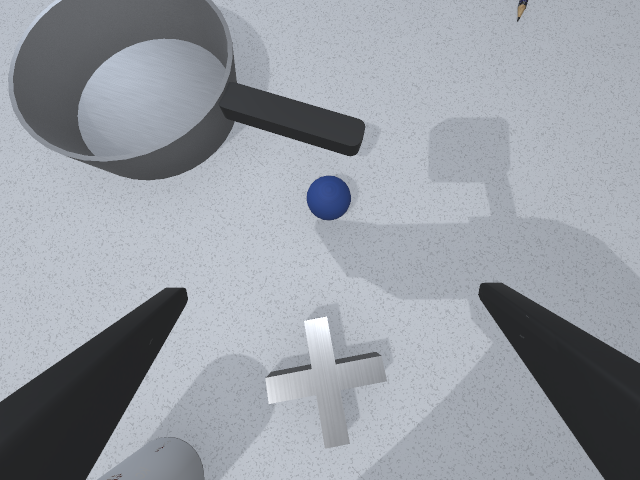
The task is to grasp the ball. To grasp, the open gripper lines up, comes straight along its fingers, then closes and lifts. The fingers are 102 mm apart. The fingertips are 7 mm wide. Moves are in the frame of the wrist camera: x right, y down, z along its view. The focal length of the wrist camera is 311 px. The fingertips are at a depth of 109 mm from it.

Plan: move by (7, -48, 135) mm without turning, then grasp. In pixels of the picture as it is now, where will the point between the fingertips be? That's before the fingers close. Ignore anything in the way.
(333, 201)

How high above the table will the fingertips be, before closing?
9 mm

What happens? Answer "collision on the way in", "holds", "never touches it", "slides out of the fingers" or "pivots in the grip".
holds

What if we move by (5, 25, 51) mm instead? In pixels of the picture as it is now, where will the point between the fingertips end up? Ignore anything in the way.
(337, 324)

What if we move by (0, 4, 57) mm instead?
(328, 280)

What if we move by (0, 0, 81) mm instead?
(327, 269)

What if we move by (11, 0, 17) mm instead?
(357, 285)

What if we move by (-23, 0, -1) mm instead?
(265, 292)

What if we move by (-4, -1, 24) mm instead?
(319, 279)

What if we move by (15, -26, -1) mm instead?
(377, 216)

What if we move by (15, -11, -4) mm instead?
(376, 261)
